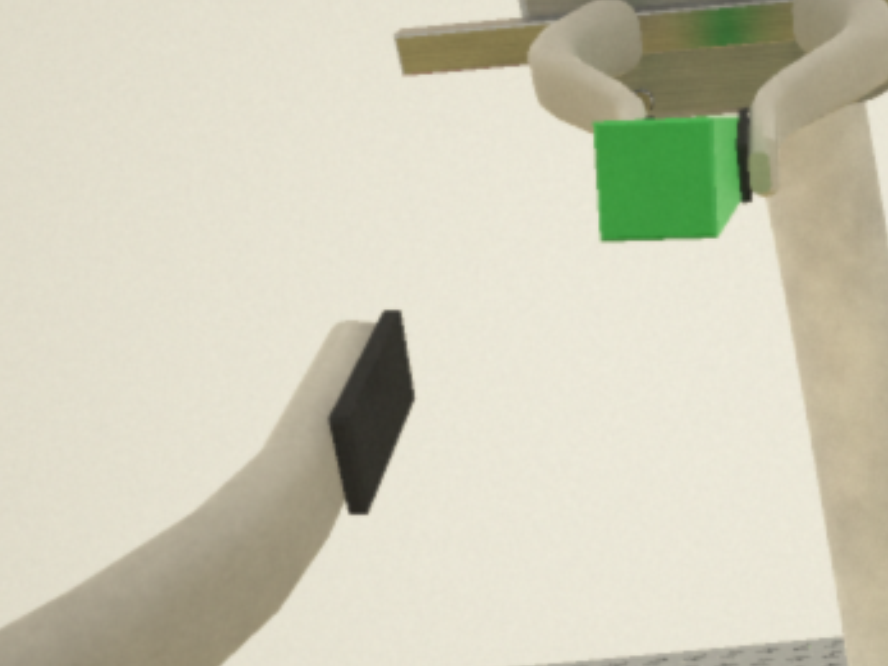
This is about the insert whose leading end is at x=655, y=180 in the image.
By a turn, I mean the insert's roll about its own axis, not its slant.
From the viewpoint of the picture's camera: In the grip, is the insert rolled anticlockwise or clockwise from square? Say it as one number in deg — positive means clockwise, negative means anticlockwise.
+2
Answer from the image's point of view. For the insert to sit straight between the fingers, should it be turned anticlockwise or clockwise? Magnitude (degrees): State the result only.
anticlockwise, 2°
